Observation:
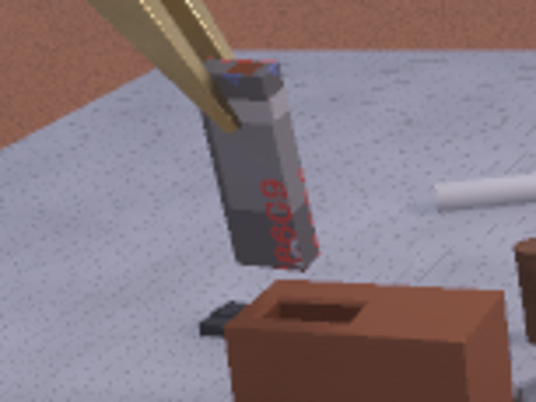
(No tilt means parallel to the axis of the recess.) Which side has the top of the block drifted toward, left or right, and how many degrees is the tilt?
Left, 5°
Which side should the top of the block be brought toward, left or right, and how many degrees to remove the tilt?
Right, 5°
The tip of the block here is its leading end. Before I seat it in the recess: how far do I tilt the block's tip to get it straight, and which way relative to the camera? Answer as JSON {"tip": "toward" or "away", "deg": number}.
{"tip": "toward", "deg": 9}
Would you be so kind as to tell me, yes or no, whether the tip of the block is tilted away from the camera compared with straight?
Yes
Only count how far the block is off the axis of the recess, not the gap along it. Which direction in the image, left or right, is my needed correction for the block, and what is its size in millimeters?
Right, 10.5 mm
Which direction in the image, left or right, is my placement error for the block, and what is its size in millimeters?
Left, 10.5 mm
